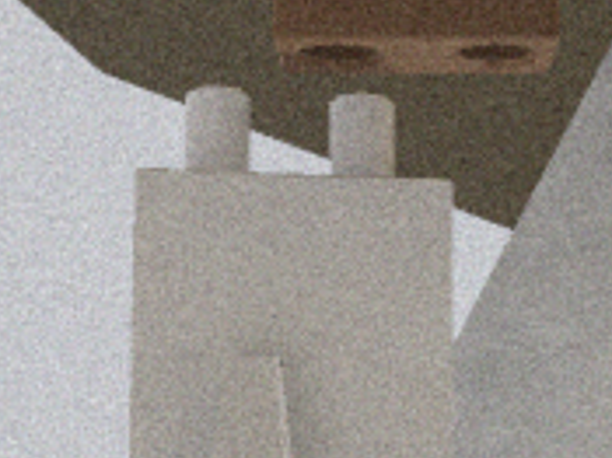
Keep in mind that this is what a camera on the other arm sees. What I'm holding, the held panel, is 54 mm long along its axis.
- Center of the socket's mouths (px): [416, 57]
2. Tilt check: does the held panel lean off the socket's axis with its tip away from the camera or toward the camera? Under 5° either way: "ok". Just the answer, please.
ok
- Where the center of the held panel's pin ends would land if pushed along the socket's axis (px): [290, 83]
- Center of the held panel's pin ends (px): [290, 96]
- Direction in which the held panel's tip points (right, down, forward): [0.00, -0.99, 0.11]
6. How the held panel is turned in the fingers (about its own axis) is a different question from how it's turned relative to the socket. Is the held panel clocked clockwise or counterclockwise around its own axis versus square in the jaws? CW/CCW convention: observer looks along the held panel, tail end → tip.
Clockwise
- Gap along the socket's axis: 1.7 mm
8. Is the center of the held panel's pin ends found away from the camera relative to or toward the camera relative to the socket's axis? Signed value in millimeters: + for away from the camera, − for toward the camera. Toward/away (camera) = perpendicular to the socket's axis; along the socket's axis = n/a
13.5
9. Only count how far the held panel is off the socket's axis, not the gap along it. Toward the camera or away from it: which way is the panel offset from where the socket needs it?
Away
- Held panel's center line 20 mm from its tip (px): [289, 245]
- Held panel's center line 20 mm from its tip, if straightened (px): [289, 245]
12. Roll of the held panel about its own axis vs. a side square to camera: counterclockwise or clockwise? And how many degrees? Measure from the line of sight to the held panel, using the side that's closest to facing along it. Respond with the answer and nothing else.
6.1° clockwise
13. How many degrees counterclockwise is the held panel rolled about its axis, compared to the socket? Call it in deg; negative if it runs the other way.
-11.2
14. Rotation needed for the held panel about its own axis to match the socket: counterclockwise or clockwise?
Counterclockwise
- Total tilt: 0.0°
